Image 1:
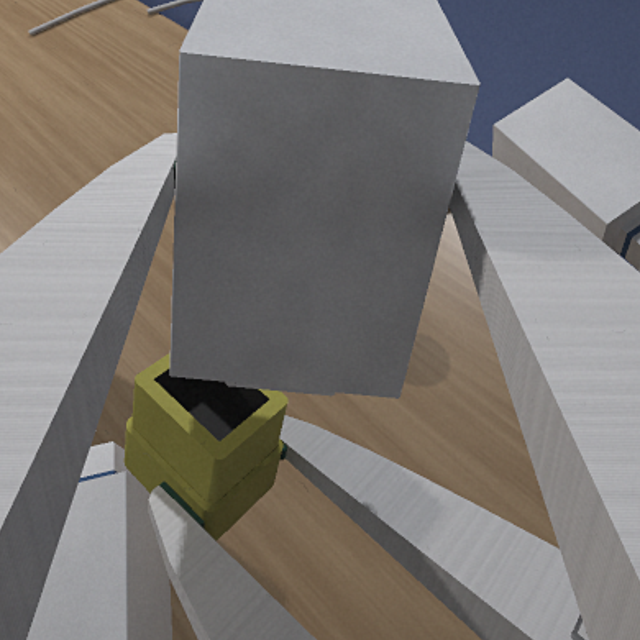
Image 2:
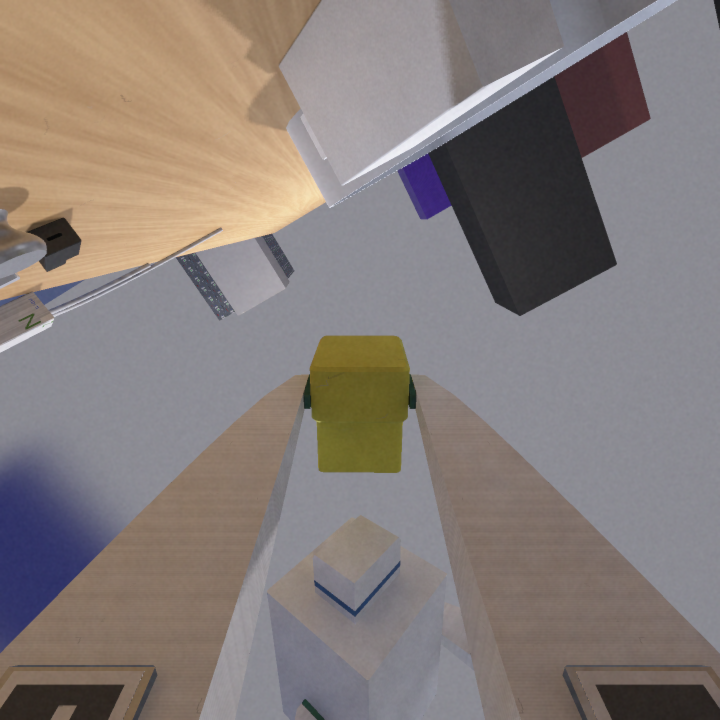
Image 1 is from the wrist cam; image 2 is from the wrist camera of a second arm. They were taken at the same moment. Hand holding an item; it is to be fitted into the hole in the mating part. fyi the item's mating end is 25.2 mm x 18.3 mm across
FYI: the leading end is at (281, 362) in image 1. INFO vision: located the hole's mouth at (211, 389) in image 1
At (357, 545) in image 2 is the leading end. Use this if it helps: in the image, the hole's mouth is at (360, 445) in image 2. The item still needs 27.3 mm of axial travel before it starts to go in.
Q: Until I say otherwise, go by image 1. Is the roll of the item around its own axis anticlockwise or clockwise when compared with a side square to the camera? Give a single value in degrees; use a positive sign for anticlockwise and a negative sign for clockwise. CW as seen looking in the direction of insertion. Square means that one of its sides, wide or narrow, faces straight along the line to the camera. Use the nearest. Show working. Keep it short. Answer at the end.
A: Across its leading end, its midline runs from (232, 357) to (331, 366)
Square to the camera, that would run from (232, 354) to (331, 369)
So it's rolled about 3° anticlockwise
=> 3
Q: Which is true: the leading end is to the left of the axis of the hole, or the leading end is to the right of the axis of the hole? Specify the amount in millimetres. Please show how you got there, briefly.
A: Leading end at (281, 362), hole at (211, 389)
Gap along the axis ≈ 27.3 mm
Pushed straight in, it lands at (266, 435)
Its miss has a component of 61.5 px to the right
Scale that way ≈ 3.76 px/mm
Offset = 61.5 / 3.76 = 16.4 mm
=> 16.4 mm right
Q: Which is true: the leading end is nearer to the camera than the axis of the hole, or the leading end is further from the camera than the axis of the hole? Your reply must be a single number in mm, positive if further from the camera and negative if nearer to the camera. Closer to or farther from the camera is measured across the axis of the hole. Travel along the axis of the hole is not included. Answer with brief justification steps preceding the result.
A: Image 1: leading end at (281, 362), hole at (211, 389)
Image 2: leading end at (357, 545), hole at (360, 445)
Let g be the gap along the axis, d the offset away from image 1's camera, and s the offset to the right in image 1
s ≈ 16.4 mm
In image 1 it looks 7.9 mm out along the axis: 0.64 g + 0.77 d - 0.05 s = 7.9
In image 2 it looks 33.6 mm out along the axis: 0.86 g - 0.3 d + 0.41 s = 33.6
Solving: g = 27.3 mm, d = -11.4 mm
=> -11.4
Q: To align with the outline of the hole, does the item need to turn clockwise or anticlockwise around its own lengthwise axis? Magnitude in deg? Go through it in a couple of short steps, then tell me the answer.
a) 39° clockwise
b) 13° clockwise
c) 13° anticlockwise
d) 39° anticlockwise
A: Across its leading end, its midline runs from (232, 357) to (331, 366)
Matched to the hole, that would run from (246, 335) to (320, 390)
So it's rolled about 39° anticlockwise
=> a
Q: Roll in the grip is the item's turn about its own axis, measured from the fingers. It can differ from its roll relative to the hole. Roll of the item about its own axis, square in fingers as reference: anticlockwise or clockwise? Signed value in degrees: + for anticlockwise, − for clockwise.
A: 0
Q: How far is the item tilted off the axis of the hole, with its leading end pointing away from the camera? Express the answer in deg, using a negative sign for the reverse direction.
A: -1
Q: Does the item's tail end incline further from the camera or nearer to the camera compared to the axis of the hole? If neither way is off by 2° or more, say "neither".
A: neither
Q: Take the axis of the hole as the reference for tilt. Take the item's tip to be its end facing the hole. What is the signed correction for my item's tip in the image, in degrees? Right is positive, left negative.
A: -3°
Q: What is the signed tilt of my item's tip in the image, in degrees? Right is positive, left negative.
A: 3°
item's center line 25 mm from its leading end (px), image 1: (292, 281)
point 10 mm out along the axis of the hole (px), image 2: (360, 469)
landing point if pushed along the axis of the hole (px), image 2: (357, 477)
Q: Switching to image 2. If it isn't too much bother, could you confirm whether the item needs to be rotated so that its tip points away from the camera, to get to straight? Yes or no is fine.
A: Yes
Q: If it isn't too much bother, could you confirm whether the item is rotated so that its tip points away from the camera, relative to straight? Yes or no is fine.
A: No
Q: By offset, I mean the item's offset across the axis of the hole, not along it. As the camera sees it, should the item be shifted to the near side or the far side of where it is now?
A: the far side
